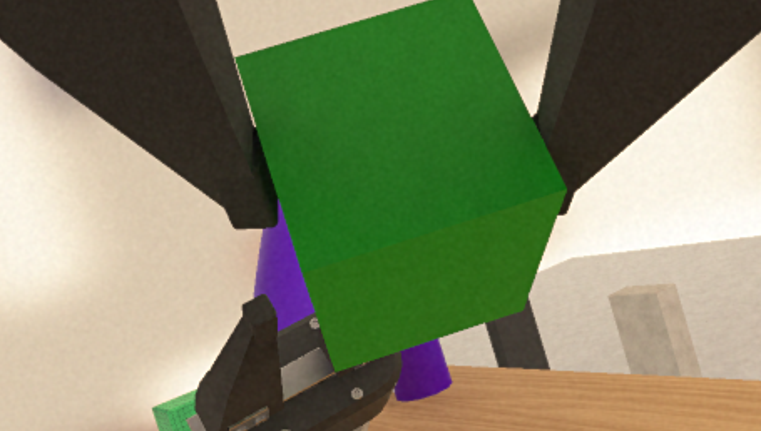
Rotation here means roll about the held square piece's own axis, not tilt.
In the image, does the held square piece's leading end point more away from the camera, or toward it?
away
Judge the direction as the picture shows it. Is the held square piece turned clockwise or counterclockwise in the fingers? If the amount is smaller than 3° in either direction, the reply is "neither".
counterclockwise
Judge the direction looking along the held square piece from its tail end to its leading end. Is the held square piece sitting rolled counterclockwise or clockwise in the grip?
counterclockwise
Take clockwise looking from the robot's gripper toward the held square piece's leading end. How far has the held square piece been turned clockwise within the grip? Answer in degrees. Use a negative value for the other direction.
-17
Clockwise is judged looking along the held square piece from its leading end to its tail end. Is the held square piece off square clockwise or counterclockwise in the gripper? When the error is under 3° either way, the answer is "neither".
clockwise
